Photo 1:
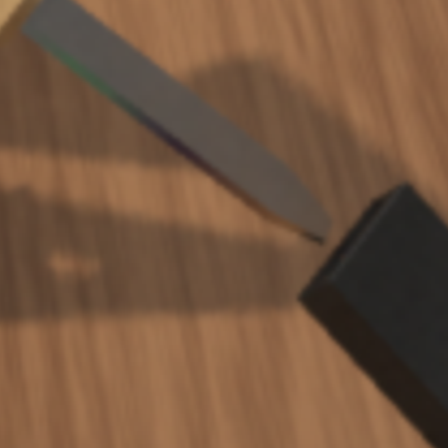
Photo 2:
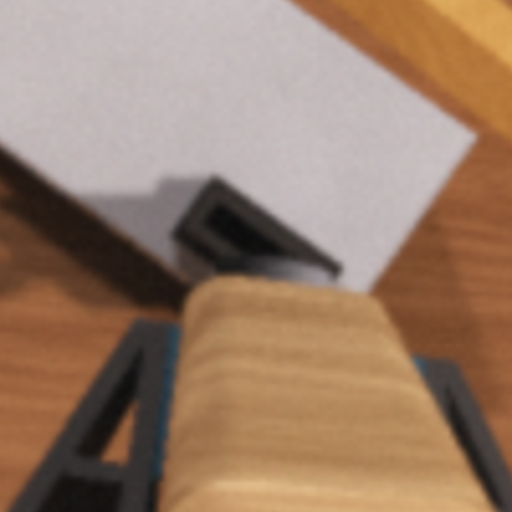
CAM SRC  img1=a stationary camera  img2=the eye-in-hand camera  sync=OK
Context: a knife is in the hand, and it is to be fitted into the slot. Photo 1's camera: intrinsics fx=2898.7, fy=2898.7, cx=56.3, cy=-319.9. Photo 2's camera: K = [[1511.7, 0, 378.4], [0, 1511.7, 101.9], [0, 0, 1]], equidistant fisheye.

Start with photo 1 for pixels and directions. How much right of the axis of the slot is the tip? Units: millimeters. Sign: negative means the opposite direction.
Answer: -1.6
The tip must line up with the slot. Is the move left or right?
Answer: Right
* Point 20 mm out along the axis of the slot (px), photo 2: [263, 246]
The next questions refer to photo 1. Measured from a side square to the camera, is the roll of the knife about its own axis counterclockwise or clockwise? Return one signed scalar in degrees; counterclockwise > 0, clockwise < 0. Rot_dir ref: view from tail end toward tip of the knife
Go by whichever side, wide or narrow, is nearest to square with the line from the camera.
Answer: -24.7
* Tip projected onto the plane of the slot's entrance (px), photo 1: [342, 247]
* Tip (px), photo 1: [327, 232]
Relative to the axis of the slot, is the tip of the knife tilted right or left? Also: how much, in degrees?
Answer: Right, 9.8°
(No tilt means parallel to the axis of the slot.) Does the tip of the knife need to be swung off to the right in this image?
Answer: No.
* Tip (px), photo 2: [268, 260]
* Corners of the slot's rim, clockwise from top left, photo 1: [373, 203], [390, 193], [327, 274], [311, 283]
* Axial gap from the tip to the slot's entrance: 2.7 mm
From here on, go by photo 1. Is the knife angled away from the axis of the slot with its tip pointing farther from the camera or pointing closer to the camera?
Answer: Closer
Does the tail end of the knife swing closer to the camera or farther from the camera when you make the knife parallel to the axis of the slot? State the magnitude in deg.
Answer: Closer, 2.2°
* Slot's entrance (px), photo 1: [351, 238]
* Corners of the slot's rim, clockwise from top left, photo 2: [217, 200], [320, 273], [303, 297], [201, 224]
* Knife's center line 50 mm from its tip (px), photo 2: [285, 349]
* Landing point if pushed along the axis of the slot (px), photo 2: [267, 260]
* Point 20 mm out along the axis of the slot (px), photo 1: [243, 120]
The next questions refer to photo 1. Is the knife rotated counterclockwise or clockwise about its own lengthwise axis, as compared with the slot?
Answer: Counterclockwise
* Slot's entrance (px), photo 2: [260, 249]
